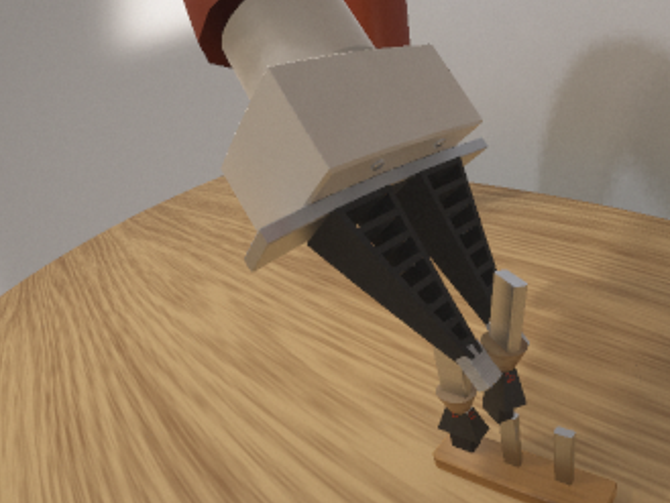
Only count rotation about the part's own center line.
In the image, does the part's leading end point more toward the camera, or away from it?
away

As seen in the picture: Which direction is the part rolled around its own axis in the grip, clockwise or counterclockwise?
clockwise

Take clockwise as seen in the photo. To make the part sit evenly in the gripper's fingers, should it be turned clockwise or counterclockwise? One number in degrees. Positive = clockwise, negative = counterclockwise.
-27

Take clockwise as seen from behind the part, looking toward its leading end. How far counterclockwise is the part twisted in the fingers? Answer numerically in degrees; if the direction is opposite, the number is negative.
-27

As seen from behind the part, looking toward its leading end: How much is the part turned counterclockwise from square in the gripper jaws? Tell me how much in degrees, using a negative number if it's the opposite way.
-27
